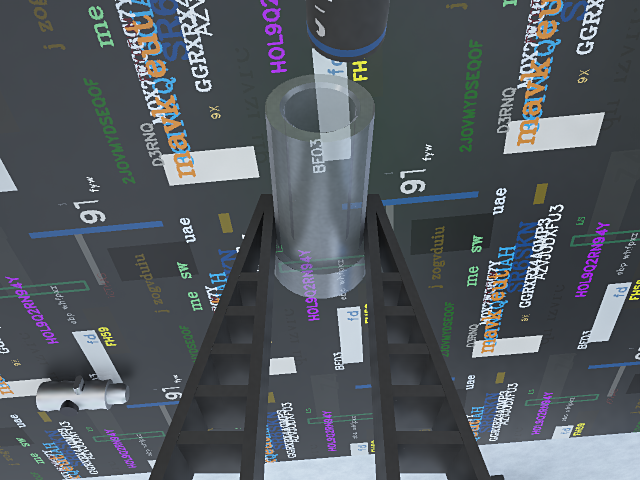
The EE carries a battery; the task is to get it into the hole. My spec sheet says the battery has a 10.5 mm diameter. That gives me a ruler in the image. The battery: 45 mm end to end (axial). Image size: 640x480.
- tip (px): (346, 32)
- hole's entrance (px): (320, 106)
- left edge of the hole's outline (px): (283, 105)
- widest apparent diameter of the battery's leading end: 75 px
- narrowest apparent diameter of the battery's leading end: 60 px
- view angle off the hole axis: 53°
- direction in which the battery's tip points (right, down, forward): [0.01, 0.36, 0.93]
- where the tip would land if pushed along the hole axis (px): (343, 104)

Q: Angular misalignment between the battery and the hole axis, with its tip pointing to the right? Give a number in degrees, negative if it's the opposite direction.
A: 0

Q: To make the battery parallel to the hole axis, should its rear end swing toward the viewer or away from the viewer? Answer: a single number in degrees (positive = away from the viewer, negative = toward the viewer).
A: 18

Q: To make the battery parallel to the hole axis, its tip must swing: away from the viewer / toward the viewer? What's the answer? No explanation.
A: toward
